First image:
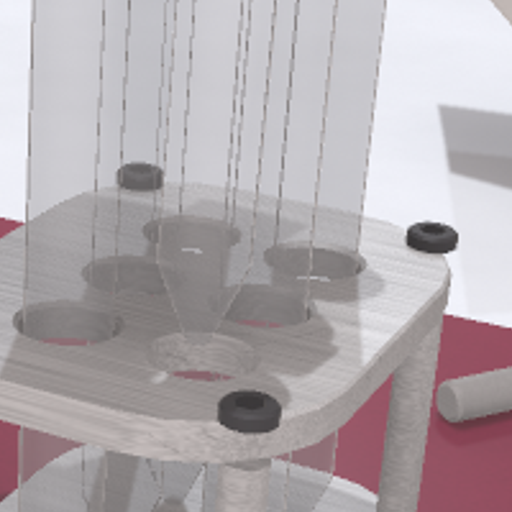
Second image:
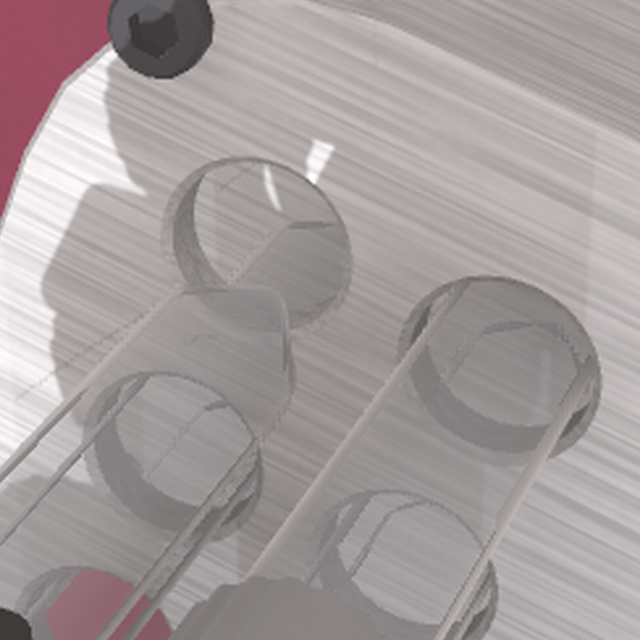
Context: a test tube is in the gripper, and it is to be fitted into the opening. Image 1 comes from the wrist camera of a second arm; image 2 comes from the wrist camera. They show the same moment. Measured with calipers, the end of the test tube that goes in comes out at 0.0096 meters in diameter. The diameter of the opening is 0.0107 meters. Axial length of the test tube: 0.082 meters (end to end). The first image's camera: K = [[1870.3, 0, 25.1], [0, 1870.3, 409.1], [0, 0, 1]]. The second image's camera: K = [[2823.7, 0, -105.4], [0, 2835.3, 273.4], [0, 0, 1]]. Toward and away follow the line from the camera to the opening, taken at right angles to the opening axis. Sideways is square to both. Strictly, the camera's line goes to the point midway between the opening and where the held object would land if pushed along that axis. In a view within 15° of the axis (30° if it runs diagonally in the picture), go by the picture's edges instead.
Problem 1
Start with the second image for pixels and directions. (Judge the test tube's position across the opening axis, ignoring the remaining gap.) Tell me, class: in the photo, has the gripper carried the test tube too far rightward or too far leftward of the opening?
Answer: It has carried it too far rightward.
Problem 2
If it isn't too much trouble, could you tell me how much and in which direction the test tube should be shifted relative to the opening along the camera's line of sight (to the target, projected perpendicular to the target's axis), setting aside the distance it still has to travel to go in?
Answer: 2.1 mm toward the camera
